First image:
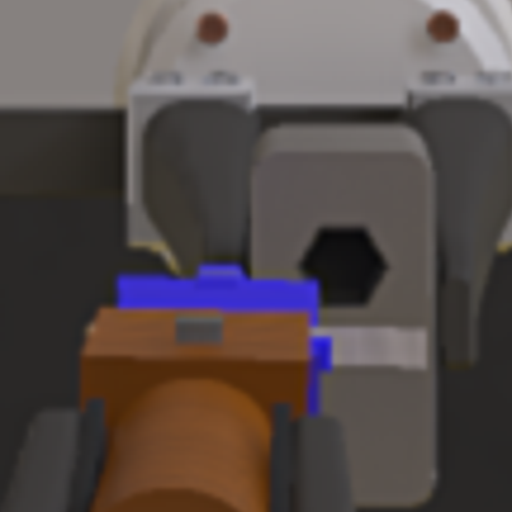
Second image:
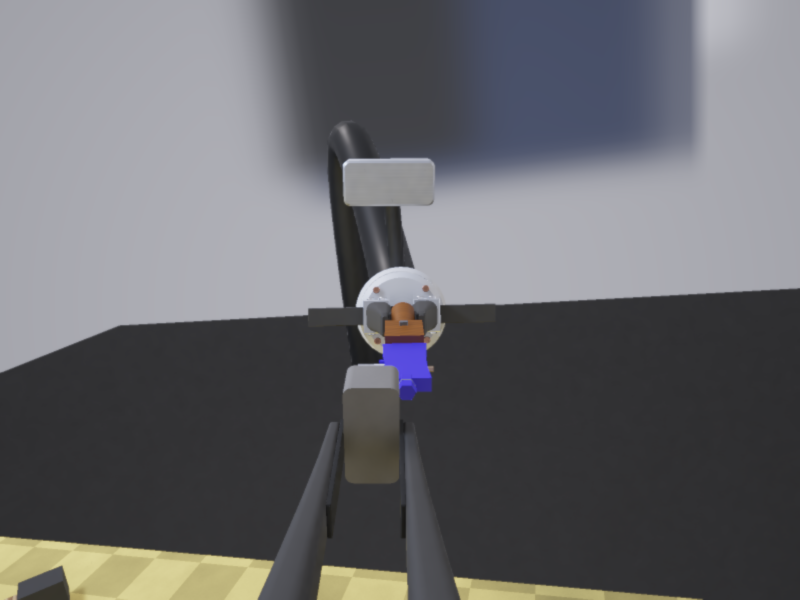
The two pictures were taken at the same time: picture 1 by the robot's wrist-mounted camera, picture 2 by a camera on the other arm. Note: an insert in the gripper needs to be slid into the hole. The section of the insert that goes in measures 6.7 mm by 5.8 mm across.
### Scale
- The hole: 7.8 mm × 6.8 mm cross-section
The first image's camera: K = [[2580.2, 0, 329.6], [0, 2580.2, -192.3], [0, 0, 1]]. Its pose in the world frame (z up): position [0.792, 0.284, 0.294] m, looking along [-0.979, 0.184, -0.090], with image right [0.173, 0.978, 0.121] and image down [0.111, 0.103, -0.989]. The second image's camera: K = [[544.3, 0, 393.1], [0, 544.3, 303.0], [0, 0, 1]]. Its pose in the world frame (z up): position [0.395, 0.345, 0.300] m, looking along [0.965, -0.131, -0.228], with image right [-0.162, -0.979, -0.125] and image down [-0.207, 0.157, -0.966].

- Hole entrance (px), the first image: (342, 267)
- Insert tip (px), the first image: (219, 297)
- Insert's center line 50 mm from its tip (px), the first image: (196, 430)
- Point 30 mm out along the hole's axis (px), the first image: (348, 332)
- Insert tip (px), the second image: (406, 392)
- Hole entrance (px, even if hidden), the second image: (373, 395)
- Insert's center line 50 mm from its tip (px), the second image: (404, 337)
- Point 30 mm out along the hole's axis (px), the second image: (375, 357)
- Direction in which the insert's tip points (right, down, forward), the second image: [0.00, 0.32, -0.95]
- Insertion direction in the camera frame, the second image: [0.00, 0.32, -0.95]
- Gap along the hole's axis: 5.3 mm
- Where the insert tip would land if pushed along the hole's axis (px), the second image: (407, 400)
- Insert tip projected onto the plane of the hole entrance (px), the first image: (221, 287)
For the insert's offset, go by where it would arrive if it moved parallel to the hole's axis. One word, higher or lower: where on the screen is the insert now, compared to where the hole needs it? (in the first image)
lower
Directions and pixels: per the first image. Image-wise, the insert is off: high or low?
Low
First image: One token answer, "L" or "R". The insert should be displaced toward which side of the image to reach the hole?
R
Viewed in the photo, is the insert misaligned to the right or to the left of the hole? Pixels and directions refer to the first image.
Left
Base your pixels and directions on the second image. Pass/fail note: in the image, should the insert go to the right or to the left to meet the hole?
To the left
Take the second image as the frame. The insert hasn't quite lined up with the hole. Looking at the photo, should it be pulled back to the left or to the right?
It should be pulled back to the left.
